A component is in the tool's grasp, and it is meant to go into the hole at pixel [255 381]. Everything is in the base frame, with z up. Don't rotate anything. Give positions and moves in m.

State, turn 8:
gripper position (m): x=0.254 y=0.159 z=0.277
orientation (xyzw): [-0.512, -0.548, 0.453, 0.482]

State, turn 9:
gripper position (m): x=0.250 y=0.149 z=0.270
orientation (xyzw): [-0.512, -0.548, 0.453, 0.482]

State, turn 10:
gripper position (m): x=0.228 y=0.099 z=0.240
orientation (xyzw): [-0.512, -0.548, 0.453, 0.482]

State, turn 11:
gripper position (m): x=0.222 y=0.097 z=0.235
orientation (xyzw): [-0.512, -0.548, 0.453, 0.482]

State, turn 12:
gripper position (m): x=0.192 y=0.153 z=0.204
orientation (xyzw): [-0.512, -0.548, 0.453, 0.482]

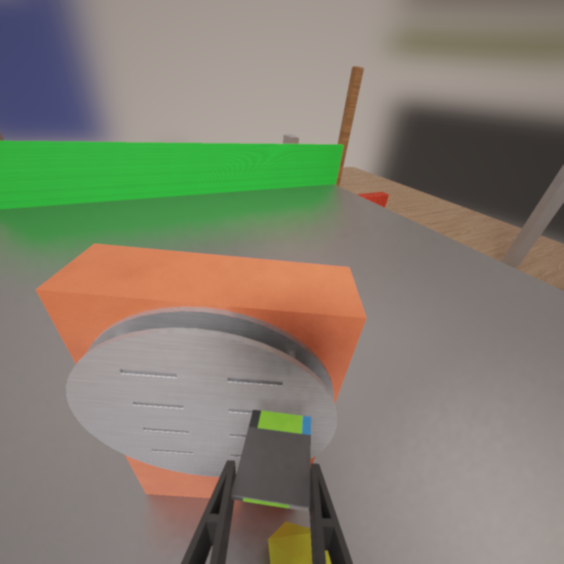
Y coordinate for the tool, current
0.153
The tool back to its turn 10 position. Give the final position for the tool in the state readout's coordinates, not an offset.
x=0.228 y=0.099 z=0.240
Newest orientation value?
[-0.512, -0.548, 0.453, 0.482]
